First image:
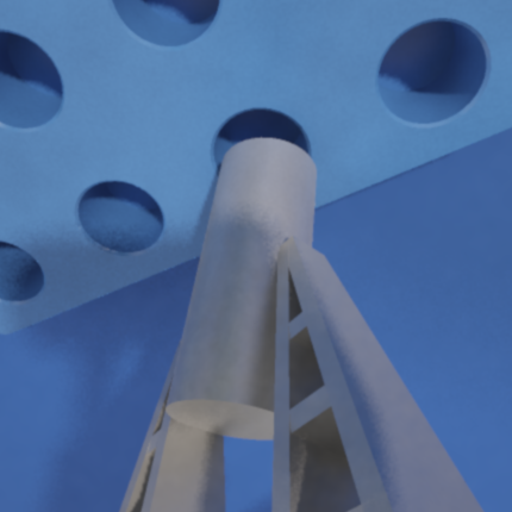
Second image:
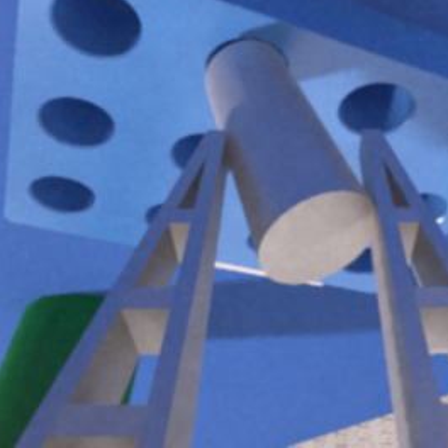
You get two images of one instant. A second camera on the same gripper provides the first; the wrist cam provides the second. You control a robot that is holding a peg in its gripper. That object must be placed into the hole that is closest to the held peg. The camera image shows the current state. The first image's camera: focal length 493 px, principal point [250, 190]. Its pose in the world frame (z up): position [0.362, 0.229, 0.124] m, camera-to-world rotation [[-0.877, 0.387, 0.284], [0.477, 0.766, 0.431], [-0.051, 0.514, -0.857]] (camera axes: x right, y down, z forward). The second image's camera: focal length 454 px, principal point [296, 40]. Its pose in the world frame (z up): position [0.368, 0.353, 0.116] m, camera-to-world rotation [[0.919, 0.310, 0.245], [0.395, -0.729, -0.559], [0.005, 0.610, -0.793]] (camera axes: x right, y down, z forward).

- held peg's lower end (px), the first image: [268, 171]
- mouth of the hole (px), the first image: [260, 155]
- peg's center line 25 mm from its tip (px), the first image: [254, 270]
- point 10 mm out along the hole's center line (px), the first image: [259, 176]
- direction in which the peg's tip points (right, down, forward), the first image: [0.13, -0.77, 0.62]
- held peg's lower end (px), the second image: [245, 76]
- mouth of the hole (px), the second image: [247, 71]
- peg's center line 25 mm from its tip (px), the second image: [273, 136]
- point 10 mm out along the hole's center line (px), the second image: [244, 97]
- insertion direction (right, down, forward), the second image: [-0.01, -0.61, 0.79]
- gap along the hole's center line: 4.8 mm
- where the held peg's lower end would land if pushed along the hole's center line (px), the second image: [247, 64]
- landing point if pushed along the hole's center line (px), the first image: [269, 161]
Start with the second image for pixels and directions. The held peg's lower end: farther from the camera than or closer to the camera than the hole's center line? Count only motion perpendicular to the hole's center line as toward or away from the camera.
closer
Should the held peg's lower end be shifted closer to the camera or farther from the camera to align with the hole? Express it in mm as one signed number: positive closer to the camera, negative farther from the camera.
-2.5
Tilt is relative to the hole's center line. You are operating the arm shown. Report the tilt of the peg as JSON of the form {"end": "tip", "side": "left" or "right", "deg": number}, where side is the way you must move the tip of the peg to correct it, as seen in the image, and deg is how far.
{"end": "tip", "side": "right", "deg": 17}
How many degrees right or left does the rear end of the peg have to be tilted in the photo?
17° left.
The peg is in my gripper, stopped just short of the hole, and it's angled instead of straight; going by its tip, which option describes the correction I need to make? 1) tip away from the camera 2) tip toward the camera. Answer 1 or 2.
2
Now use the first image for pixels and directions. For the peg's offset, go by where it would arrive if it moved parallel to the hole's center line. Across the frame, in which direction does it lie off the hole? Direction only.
right
